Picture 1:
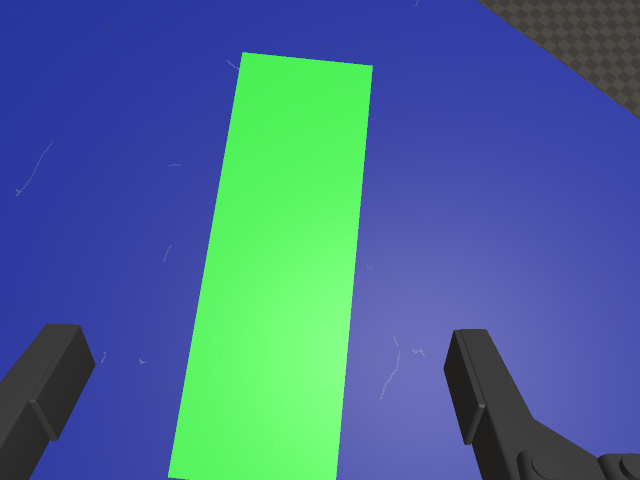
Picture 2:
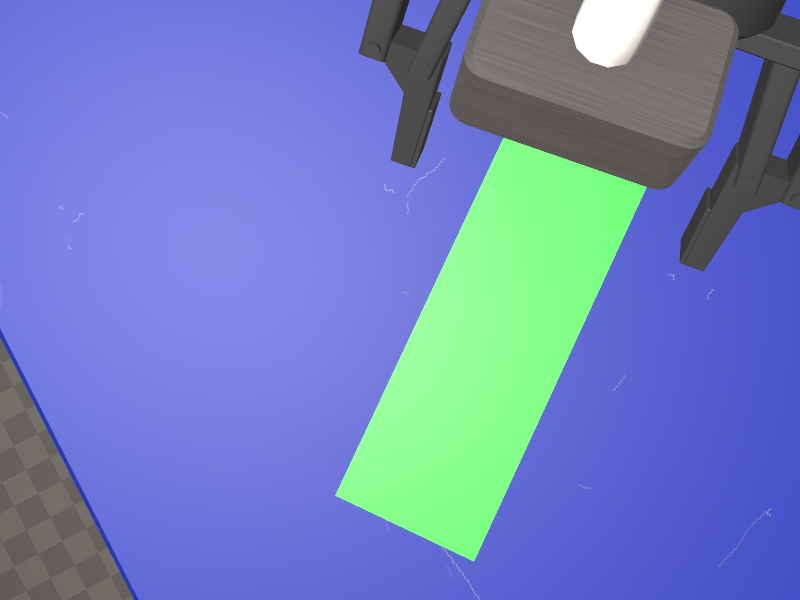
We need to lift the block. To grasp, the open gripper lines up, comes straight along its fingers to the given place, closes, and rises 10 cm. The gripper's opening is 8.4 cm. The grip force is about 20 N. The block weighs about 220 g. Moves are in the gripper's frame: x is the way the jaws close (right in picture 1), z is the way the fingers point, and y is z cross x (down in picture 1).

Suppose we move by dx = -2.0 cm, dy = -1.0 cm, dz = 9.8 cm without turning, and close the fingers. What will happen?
A finger hits the block on the way in.

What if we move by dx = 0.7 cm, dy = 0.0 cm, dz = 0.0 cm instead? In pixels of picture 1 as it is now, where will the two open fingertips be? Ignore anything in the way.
[117, 345] and [475, 349]

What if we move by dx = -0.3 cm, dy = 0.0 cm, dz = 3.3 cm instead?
[124, 259] and [411, 263]

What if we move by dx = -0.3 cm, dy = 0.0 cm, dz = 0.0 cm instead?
[73, 344] and [433, 349]
